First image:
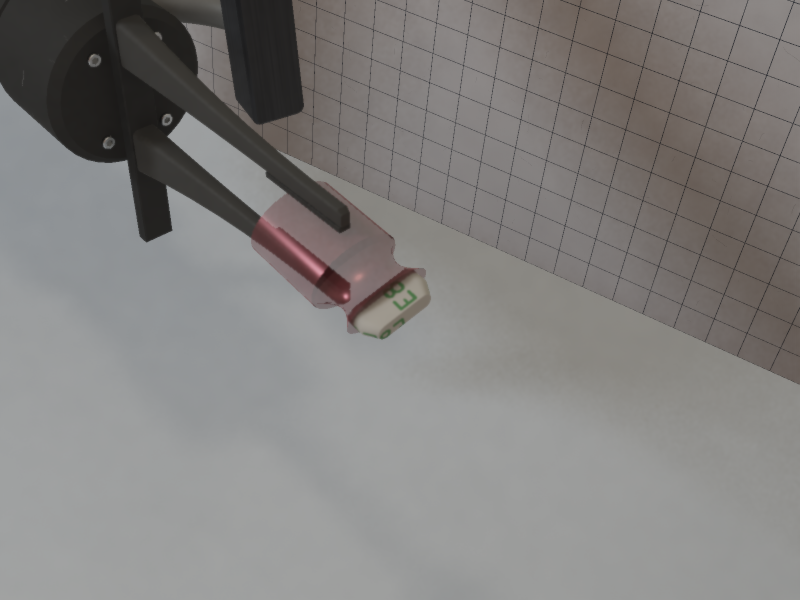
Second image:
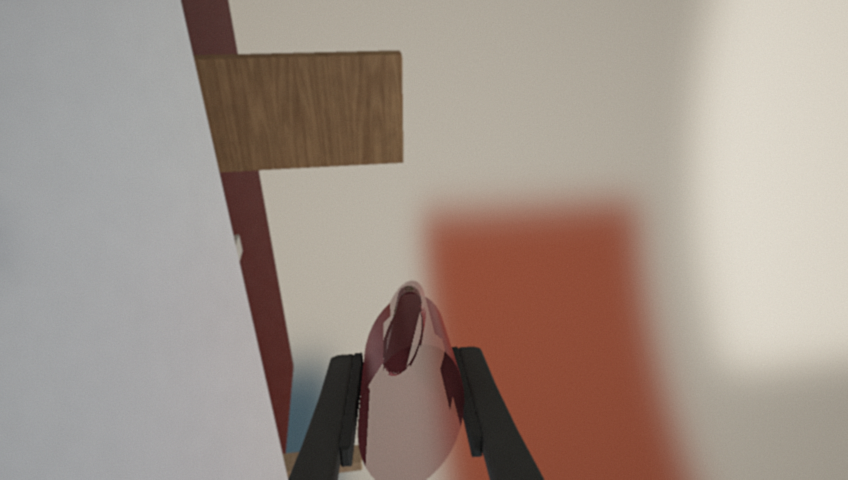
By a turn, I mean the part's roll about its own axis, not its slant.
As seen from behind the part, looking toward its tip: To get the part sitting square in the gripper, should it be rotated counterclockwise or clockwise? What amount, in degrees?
counterclockwise, 16°

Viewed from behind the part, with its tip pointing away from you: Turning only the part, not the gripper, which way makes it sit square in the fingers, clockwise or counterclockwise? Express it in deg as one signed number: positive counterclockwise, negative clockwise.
16

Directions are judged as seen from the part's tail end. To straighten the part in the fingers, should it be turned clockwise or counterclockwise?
counterclockwise

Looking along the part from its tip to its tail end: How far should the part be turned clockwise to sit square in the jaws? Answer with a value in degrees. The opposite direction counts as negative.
16
